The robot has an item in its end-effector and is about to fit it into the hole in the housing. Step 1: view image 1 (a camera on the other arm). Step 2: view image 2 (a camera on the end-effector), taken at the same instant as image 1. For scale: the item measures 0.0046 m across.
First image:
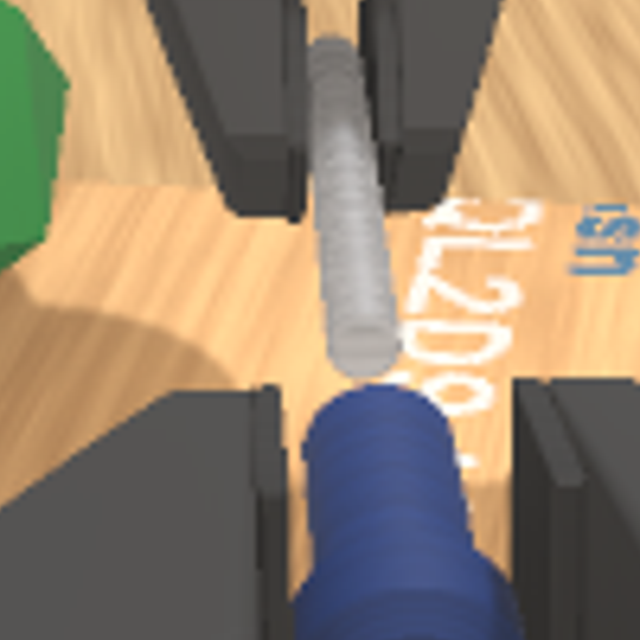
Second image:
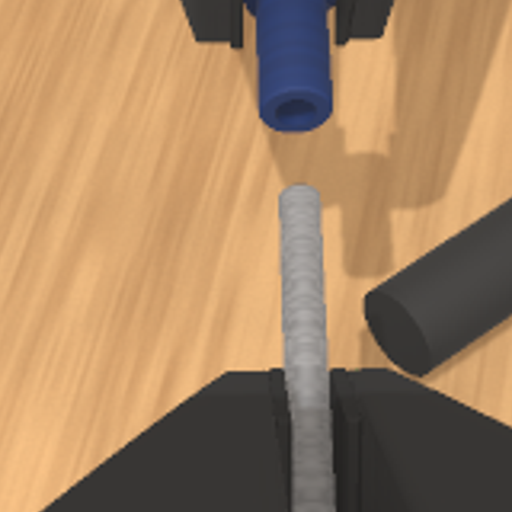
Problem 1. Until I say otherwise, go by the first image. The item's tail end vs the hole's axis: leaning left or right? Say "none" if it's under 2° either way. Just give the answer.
none
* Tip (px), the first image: [364, 351]
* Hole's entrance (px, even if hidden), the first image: [377, 446]
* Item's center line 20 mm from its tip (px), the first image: [346, 200]
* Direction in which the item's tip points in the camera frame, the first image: [-0.02, 0.54, -0.84]
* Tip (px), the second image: [299, 193]
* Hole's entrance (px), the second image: [296, 112]
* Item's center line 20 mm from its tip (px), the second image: [305, 355]
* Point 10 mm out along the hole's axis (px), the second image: [299, 186]
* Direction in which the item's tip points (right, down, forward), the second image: [0.02, -0.90, 0.44]
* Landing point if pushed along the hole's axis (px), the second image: [295, 112]
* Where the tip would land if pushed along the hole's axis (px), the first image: [378, 445]
